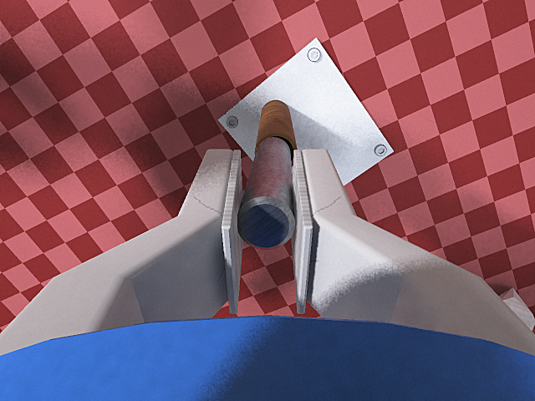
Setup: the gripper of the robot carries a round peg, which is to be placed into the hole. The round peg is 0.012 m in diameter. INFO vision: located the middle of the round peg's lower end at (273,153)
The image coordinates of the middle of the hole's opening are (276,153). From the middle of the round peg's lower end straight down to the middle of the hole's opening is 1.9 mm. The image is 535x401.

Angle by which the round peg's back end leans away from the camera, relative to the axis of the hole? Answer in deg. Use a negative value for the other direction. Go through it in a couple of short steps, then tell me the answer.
If it were straight, the round peg would be seen about 17° from end-on
It's seen about 14° from end-on
Its back end leans 17 - 14 = 3° nearer to the camera, so its leading end points further from the camera
Final answer: -3
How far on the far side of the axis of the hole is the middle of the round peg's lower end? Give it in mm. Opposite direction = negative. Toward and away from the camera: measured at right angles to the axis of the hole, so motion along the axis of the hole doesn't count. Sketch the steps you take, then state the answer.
Leading end at (273,153), hole at (276,153)
Gap along the axis ≈ 1.9 mm
Pushed straight in, it lands at (273,151)
Its miss has a component of 1.9 px nearer to the camera
Scale that way ≈ 2.7 px/mm
Offset = 1.9 / 2.7 = 0.7 mm
Final answer: -0.7
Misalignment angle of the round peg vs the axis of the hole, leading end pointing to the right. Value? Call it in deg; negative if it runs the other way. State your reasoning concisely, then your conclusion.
Leading end at (273,153)
50 mm back along its center line: (267,207)
If it were straight, that would be at (273,217)
The difference has a component of 5.6 px to the left
At about 4.4 px/mm, that's 5.6 / 4.4 = 1.3 mm
Its back end leans asin(1.3 / 50) = 1° that way, so its leading end points to the right
Final answer: 1
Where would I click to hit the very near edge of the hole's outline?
(276,136)
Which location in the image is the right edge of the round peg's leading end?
(287,153)
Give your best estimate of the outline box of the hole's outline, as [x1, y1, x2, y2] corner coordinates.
[258, 136, 294, 170]
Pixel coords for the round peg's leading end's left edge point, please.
(259,153)
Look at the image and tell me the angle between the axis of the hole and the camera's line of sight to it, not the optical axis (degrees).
17
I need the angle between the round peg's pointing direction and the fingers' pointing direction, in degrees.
14
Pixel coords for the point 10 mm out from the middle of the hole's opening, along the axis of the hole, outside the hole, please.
(276,162)
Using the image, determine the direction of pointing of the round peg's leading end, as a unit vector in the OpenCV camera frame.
[0.04, -0.37, 0.93]
